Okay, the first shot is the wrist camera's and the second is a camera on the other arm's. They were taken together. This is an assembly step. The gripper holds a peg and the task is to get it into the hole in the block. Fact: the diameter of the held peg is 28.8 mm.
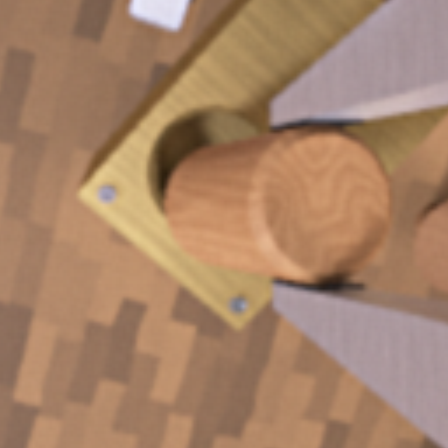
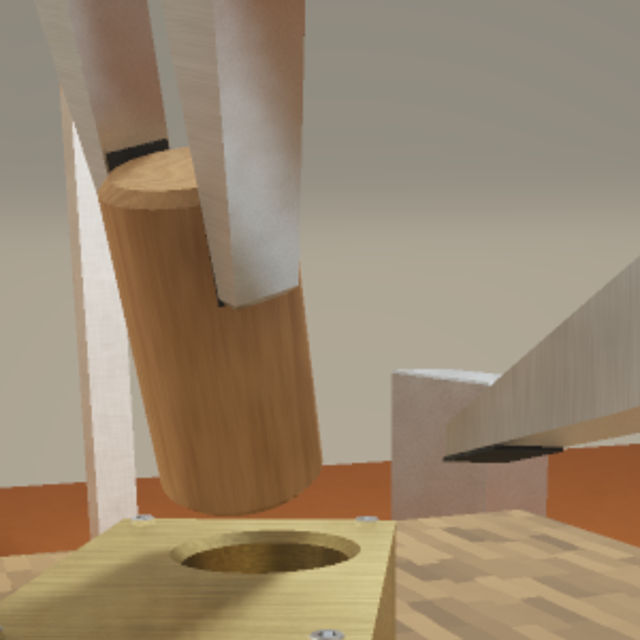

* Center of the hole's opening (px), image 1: (214, 172)
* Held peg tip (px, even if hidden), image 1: (220, 205)
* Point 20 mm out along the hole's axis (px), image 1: (219, 190)
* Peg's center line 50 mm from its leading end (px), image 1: (317, 204)
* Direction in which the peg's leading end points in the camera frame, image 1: [-0.32, 0.01, 0.95]
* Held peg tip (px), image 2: (243, 478)
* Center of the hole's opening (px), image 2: (265, 550)
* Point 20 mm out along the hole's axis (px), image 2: (262, 437)
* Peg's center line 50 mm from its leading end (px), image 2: (195, 194)
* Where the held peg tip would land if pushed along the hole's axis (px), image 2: (246, 545)
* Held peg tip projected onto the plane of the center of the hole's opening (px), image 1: (216, 193)

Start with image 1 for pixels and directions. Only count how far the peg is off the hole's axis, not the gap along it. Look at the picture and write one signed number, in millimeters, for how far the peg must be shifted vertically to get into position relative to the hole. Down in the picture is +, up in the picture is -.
-5 mm

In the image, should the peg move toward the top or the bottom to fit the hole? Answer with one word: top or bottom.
top

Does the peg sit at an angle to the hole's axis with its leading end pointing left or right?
Left

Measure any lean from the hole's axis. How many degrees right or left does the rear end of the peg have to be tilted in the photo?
16° left.

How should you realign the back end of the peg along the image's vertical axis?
Tilt it down
